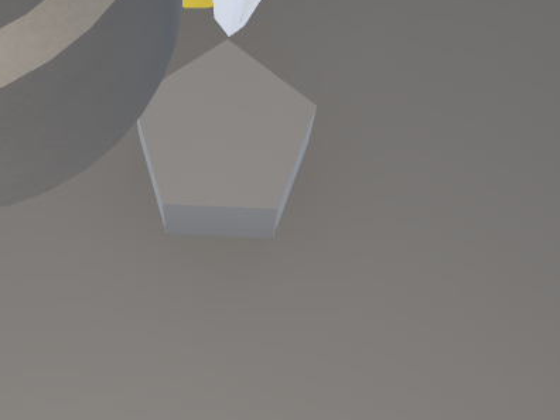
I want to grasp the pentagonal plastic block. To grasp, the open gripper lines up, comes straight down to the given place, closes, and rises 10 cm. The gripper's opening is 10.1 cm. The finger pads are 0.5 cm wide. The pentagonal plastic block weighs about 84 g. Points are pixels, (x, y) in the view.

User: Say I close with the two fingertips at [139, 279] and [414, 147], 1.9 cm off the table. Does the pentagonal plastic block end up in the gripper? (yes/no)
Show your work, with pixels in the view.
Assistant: Way in: clear.
The fingers overlap it by 2.2 cm from their tips.
They meet a corner or a slope.
That's too steep for friction to hold.
Answer: no
